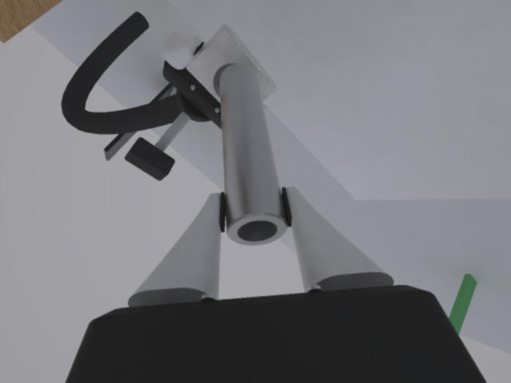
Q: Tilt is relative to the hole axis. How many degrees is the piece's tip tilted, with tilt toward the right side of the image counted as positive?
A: -3°
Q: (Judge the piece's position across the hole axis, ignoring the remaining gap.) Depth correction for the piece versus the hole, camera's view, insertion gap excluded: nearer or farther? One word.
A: farther
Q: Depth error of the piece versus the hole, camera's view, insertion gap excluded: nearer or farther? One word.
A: nearer
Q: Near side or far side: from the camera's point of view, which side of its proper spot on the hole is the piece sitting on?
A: Near side
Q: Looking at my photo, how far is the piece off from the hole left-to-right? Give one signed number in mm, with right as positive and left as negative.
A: +5.3 mm
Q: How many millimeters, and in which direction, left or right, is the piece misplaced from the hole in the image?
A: 5.3 mm, right
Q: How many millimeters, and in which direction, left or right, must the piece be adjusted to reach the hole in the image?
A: 5.3 mm, left
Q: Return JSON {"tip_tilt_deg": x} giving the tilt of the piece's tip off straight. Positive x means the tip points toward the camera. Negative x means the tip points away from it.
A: {"tip_tilt_deg": 12}
